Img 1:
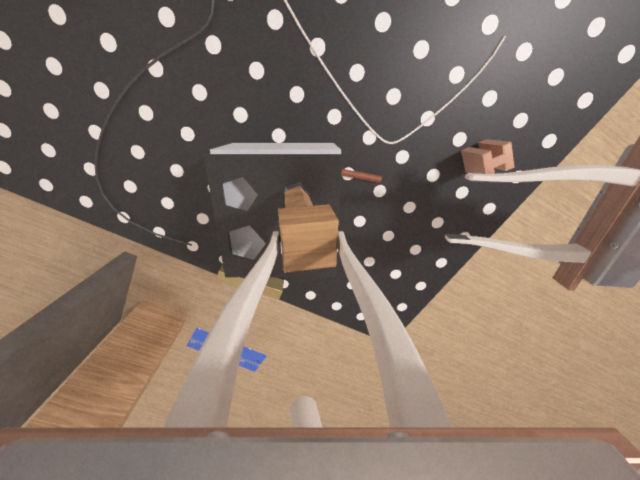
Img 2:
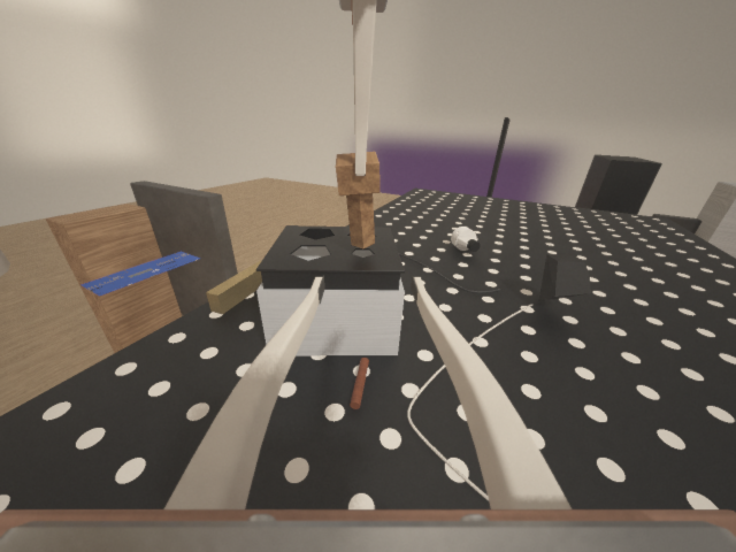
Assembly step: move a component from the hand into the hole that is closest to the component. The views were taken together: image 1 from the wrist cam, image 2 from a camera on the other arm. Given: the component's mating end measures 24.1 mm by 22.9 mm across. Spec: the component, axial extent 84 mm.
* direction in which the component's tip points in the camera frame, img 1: [-0.15, -0.50, 0.85]
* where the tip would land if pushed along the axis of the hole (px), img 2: (362, 252)
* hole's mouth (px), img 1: (296, 194)
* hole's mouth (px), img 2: (362, 252)
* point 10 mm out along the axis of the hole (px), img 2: (363, 243)
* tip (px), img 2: (363, 243)
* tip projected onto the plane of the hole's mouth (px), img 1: (296, 194)
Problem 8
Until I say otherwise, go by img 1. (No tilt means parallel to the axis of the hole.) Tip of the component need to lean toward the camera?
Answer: No
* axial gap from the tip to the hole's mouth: 10.2 mm
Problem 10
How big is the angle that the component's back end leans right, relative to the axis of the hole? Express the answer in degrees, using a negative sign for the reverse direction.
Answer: 10
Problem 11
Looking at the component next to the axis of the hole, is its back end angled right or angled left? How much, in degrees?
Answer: 10 degrees right
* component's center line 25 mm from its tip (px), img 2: (361, 221)
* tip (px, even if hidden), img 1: (295, 198)
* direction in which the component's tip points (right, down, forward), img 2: [0.05, 0.80, 0.60]
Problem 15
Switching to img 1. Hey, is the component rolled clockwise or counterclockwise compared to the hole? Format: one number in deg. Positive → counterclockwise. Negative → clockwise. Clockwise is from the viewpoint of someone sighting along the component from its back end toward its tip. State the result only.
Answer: 1
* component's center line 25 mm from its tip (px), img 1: (299, 209)
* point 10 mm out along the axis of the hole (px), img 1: (295, 197)
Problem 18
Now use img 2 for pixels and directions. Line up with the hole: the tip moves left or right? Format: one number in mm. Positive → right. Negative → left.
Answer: 0.0
